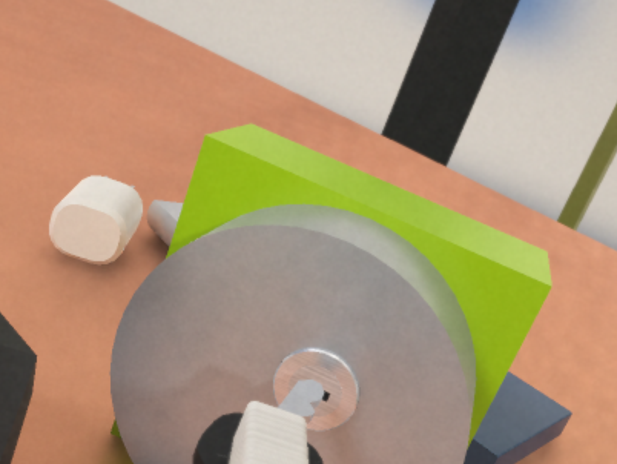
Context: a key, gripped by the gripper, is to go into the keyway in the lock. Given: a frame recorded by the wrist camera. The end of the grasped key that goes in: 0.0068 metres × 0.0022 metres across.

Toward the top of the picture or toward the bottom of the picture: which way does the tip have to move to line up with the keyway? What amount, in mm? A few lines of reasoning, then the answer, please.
Tip at [315, 385], keyway at [314, 391]
Gap along the axis ≈ 6.3 mm
Pushed straight in, it lands at [322, 374]
Its miss has a component of 17.2 px toward the top of the picture
Scale that way ≈ 4.04 px/mm
Offset = 17.2 / 4.04 = 4.3 mm
Answer: 4.3 mm down
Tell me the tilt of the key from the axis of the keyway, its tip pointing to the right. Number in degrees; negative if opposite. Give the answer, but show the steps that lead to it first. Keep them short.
Tip at [315, 385]
10 mm back along its center line: [301, 405]
If it were straight, that would be at [303, 404]
The difference has a component of 2.2 px to the left
At about 4.66 px/mm, that's 2.2 / 4.66 = 0.5 mm
Its tail end leans asin(0.5 / 10) = 3° that way, so its tip points to the right
Answer: 3
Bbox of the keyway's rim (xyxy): [299, 380, 330, 402]
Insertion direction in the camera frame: [0.23, -0.28, 0.93]
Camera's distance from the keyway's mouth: 18.1 cm
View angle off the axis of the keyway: 28 deg
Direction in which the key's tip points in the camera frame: [0.28, -0.30, 0.91]
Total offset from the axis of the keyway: 4.6 mm
